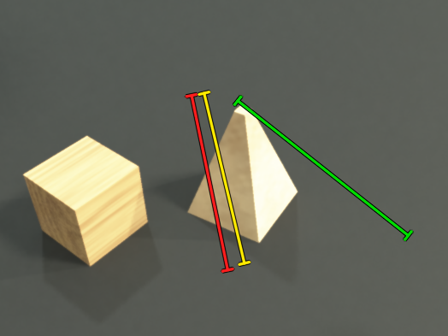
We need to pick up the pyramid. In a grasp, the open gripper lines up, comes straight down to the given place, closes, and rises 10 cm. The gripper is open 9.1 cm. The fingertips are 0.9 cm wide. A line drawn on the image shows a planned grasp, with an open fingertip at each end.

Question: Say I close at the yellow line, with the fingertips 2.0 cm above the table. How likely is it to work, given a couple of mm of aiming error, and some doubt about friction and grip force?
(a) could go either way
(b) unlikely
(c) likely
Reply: b
